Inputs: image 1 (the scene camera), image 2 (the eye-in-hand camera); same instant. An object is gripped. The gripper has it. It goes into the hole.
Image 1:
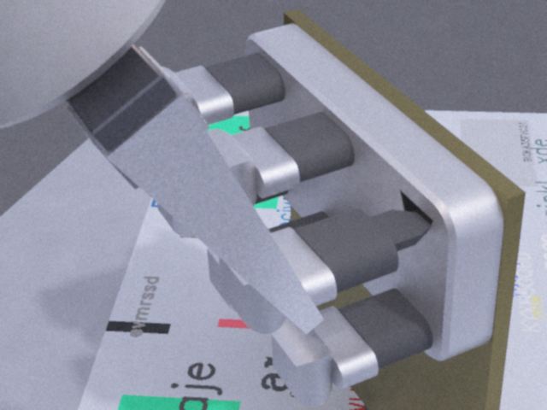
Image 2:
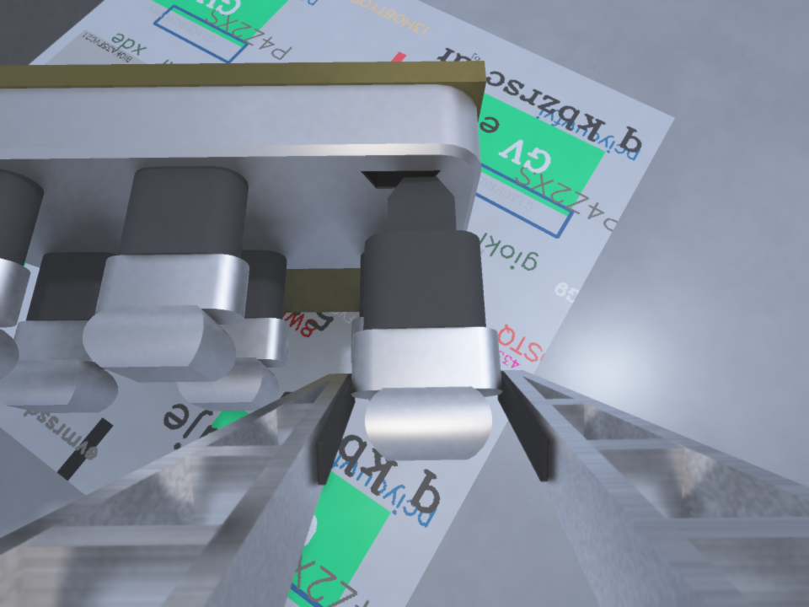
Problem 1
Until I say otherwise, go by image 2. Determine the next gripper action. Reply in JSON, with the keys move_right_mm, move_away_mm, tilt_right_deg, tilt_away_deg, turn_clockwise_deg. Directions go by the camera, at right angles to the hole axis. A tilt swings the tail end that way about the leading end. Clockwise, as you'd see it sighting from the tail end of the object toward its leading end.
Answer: {"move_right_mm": -4.9, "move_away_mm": -0.2, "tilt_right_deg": 0, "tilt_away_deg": 0, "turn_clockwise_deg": 2}
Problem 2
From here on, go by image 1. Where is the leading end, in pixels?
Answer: [423, 222]
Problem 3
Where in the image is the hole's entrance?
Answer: [415, 214]
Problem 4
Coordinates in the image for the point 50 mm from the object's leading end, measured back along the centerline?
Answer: [282, 272]
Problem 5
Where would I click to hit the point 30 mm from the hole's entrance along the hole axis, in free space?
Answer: [333, 242]
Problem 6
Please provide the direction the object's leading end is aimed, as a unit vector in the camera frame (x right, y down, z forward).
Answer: [0.89, -0.29, 0.35]
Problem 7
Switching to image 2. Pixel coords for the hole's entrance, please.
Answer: [400, 179]
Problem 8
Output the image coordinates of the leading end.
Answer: [420, 180]
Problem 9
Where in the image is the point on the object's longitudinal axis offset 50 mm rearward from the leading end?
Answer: [426, 378]
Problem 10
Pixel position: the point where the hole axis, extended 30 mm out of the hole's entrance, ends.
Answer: [402, 291]
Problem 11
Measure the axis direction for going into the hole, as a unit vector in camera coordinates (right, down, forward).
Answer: [-0.01, -0.94, 0.35]
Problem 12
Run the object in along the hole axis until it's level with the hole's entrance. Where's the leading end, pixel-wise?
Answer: [420, 179]
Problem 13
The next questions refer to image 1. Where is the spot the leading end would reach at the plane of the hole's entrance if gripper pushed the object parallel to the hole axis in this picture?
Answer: [424, 222]
